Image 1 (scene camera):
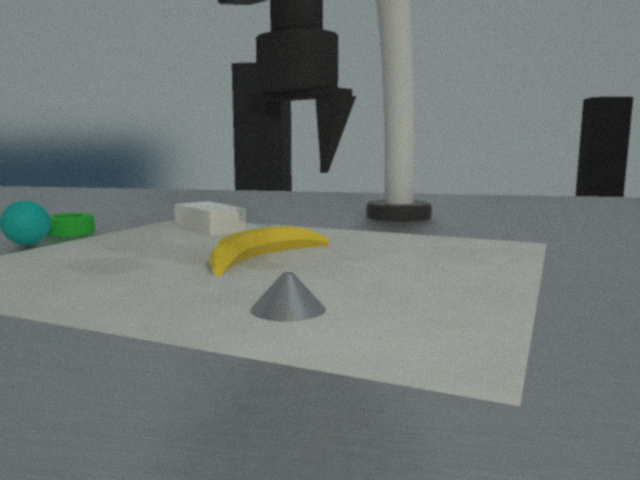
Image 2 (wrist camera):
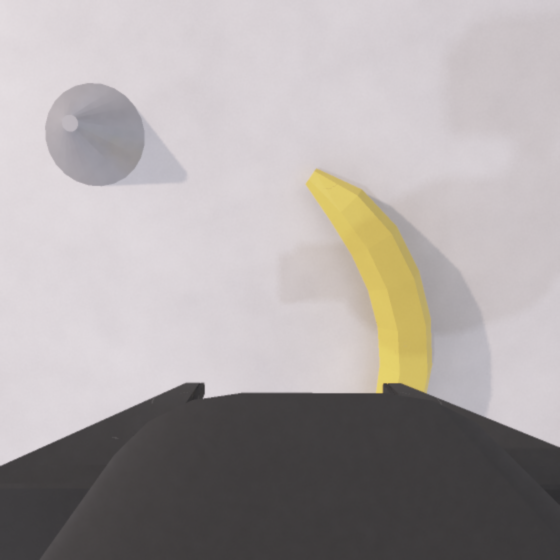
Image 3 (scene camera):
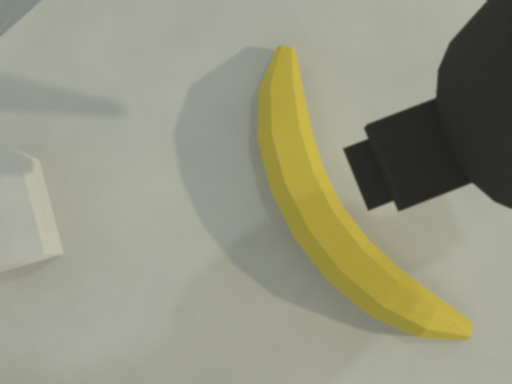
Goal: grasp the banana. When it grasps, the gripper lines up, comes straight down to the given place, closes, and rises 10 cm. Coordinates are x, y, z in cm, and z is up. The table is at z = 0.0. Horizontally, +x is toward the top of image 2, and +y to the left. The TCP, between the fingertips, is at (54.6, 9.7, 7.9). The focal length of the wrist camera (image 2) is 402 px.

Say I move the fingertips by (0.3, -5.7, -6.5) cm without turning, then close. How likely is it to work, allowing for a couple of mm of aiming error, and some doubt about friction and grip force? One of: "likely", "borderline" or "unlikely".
borderline

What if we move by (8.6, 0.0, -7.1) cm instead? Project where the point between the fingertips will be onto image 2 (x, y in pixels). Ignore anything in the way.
(288, 151)

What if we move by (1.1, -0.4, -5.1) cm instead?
(297, 317)
